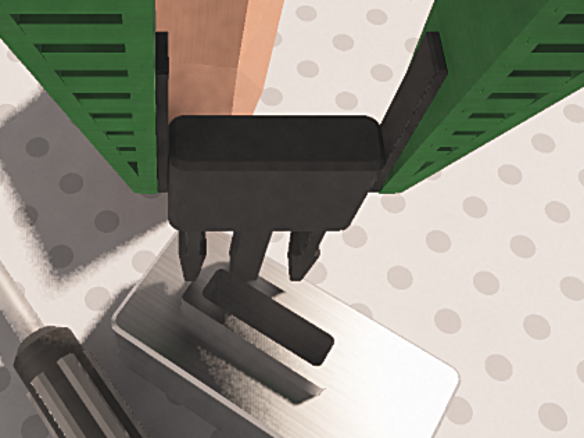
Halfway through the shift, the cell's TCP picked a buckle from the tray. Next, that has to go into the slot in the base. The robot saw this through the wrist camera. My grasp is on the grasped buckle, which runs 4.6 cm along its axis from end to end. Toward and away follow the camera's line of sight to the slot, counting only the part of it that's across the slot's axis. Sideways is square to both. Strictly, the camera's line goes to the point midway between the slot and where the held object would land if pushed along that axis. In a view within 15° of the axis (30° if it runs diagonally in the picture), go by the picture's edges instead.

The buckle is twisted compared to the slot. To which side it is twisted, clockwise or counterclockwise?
Counterclockwise
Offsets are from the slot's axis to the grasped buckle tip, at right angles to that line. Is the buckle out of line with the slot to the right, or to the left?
left
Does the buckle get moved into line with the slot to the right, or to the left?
right
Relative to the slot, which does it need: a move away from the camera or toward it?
toward
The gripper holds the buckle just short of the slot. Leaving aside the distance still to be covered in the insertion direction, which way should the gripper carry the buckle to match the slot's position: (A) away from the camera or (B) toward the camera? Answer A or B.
B
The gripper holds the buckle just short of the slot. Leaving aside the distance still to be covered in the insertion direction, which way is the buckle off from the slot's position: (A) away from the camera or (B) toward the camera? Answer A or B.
A
